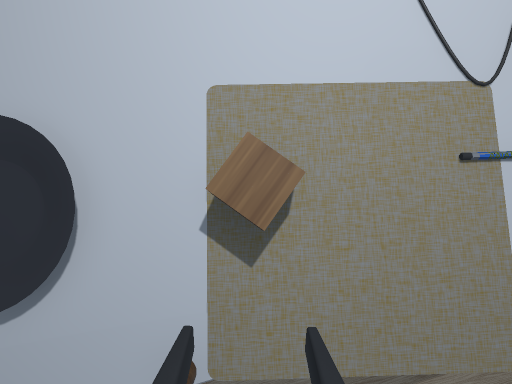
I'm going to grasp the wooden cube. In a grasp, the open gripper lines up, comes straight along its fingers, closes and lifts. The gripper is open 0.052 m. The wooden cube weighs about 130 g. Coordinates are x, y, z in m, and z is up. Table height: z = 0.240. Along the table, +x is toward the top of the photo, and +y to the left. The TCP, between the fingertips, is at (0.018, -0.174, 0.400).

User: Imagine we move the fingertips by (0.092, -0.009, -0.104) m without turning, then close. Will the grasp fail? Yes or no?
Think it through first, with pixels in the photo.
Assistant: Open fingertips: (231, 178) and (292, 179)
Their height above the table: 0.056 m
Way in: a finger hits the wooden cube at (294, 188).
Answer: Yes

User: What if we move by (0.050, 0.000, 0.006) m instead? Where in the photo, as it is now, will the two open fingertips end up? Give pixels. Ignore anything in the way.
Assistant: (193, 228) and (306, 230)

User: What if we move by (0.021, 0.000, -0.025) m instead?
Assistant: (203, 281) and (297, 282)
